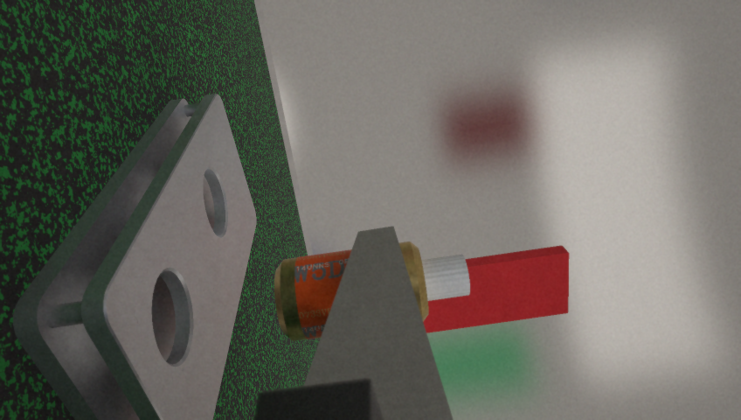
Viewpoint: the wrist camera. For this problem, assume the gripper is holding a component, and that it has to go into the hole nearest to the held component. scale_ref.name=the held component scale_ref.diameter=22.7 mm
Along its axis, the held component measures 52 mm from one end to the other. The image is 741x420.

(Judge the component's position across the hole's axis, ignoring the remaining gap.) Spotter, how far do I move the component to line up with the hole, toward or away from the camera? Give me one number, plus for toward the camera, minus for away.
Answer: +1.4 mm
